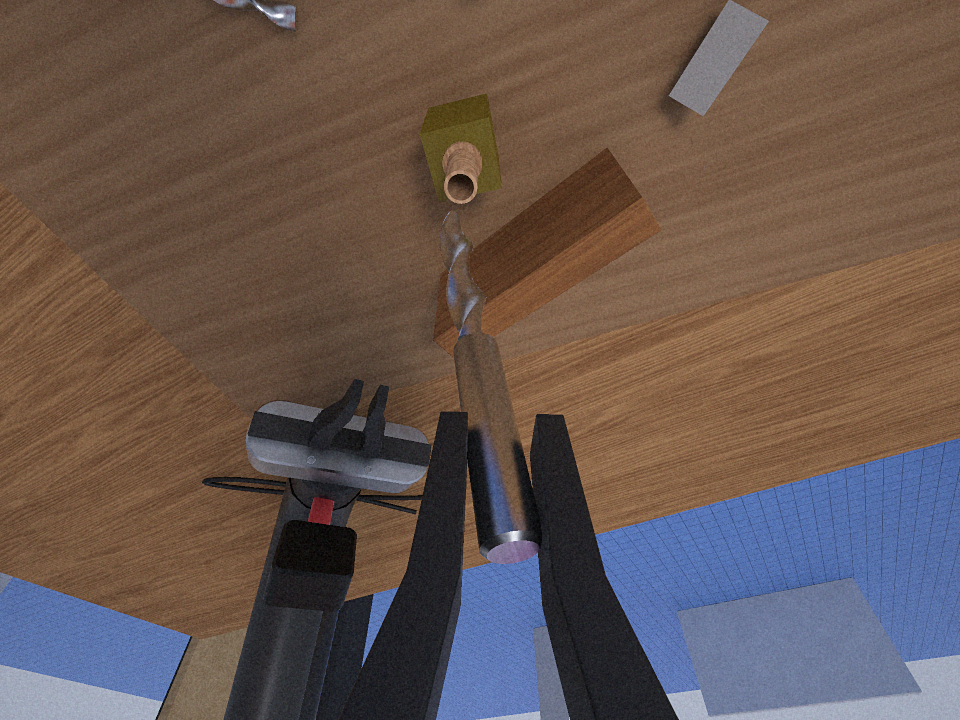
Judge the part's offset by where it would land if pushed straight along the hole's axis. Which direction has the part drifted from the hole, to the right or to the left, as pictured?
It has drifted to the left.
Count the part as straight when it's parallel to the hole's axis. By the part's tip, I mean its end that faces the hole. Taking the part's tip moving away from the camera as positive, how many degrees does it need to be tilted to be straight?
2.0°
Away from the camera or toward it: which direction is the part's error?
Toward the camera.
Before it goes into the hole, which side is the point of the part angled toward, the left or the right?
It's angled toward the left.
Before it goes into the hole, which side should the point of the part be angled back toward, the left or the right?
It should be angled back toward the right.
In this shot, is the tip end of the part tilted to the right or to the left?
It's tilted to the left.
